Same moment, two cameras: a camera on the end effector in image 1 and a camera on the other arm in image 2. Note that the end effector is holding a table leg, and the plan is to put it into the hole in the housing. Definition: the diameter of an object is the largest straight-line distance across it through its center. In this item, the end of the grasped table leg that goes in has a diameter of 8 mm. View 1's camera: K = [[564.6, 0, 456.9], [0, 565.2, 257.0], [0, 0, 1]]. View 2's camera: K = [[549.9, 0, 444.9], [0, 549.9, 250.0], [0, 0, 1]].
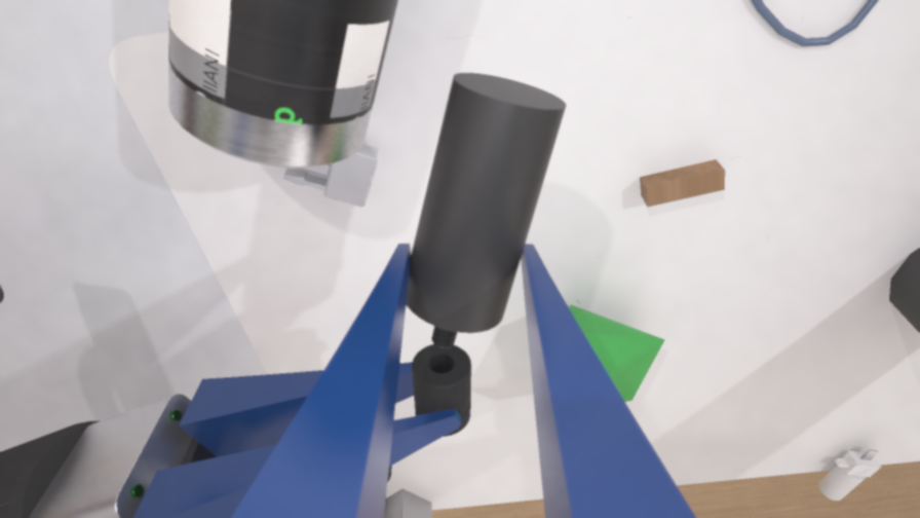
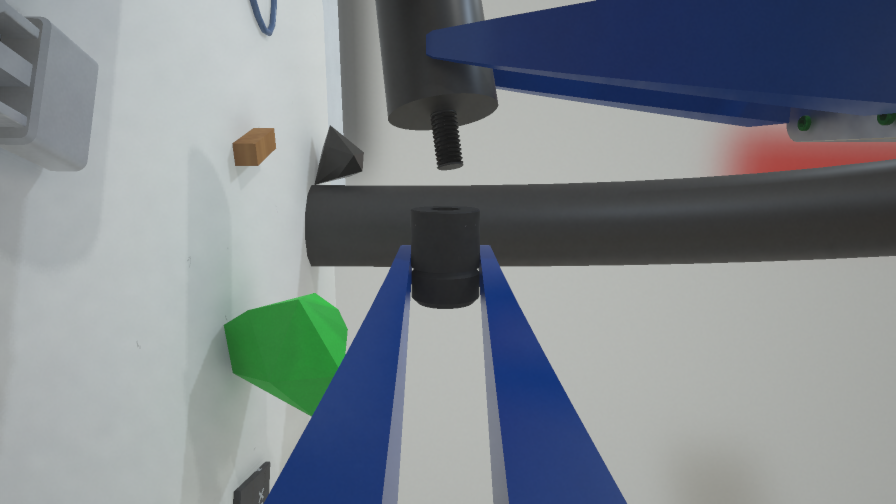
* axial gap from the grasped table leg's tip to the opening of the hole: 11.9 mm
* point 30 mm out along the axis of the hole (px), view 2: (445, 102)
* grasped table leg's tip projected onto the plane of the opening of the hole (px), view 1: (443, 366)
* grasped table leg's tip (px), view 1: (442, 341)
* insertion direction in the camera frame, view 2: [0.00, 0.99, 0.17]
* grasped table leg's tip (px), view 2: (450, 167)
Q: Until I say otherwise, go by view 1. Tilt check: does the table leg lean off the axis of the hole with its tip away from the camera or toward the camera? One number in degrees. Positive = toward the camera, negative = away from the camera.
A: 7
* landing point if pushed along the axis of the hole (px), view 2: (450, 208)
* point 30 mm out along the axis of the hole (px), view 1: (439, 295)
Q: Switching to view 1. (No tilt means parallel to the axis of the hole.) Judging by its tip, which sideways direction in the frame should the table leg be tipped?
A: Right
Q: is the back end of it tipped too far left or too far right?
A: right
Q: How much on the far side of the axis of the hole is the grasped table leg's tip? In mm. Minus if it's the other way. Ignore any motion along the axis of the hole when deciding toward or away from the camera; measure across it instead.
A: -1.5
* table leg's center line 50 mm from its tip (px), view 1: (480, 200)
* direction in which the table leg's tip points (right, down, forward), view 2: [0.13, 0.99, -0.06]
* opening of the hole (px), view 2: (445, 208)
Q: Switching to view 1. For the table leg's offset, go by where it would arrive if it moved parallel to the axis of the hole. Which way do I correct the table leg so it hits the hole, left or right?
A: left
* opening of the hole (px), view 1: (441, 363)
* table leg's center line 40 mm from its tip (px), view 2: (432, 33)
